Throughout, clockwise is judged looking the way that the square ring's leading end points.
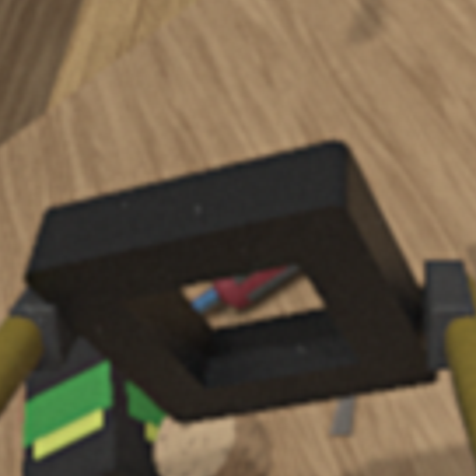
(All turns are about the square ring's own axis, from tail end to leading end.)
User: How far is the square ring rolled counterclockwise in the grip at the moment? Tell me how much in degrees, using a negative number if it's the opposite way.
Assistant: 19

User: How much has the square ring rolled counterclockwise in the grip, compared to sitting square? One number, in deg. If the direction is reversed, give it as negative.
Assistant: 19
